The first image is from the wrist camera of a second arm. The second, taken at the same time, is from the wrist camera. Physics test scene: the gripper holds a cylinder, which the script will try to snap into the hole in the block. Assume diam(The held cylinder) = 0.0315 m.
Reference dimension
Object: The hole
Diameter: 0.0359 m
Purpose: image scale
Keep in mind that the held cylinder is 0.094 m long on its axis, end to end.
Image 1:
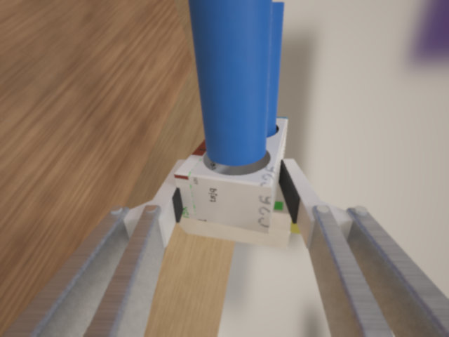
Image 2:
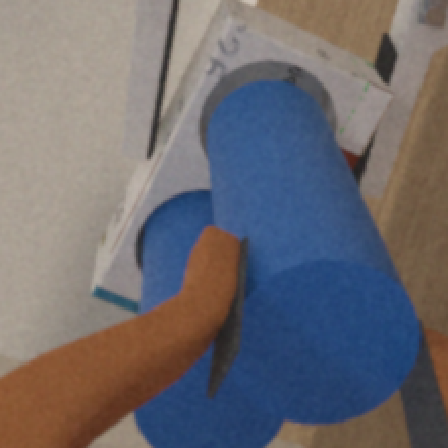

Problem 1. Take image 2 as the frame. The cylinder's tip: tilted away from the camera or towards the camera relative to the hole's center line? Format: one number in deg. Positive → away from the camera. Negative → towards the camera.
0
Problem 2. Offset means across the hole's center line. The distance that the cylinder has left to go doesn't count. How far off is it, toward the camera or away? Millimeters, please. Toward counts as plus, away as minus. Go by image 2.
-2 mm
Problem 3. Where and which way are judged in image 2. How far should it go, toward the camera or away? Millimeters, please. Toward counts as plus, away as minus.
+2 mm
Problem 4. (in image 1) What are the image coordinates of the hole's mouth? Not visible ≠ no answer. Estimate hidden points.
(236, 156)
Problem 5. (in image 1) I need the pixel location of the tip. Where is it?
(236, 150)
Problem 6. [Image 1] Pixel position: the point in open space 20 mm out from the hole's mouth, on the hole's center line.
(235, 120)
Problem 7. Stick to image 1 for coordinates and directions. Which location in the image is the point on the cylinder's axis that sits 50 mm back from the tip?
(231, 42)
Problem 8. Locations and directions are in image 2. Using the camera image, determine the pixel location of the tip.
(267, 138)
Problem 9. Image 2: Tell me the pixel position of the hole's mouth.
(268, 127)
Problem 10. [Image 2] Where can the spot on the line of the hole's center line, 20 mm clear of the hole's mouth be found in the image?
(275, 157)
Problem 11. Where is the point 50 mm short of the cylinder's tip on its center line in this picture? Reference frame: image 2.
(291, 226)
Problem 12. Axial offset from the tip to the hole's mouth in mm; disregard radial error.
3 mm
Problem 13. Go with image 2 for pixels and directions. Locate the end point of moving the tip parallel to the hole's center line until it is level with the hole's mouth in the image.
(266, 135)
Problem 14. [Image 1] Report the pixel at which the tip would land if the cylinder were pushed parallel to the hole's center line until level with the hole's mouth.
(236, 154)
